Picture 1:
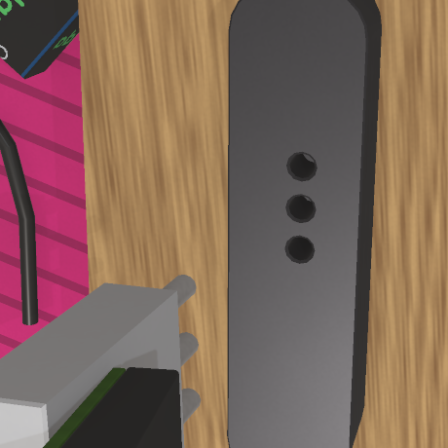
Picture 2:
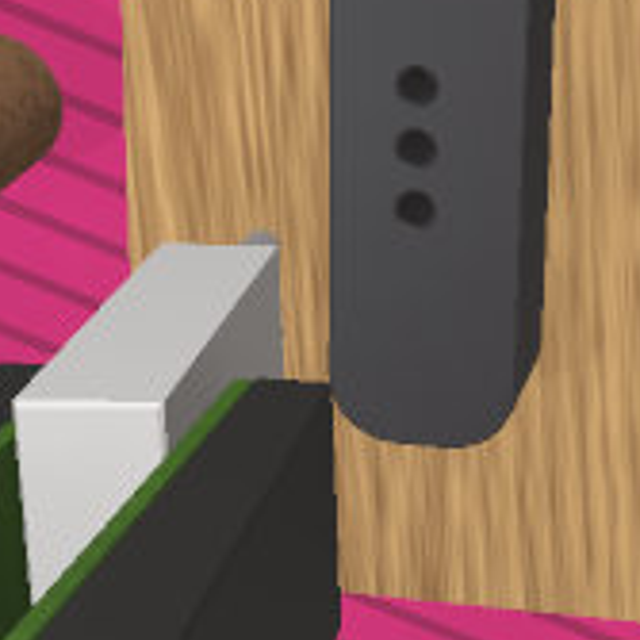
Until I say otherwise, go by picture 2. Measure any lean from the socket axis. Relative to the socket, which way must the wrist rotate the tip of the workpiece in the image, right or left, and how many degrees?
Right, 6 degrees

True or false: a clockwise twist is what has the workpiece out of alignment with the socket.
False

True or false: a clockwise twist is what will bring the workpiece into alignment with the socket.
True

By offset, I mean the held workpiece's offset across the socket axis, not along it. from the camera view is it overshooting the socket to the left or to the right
to the right

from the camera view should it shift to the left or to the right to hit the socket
to the left
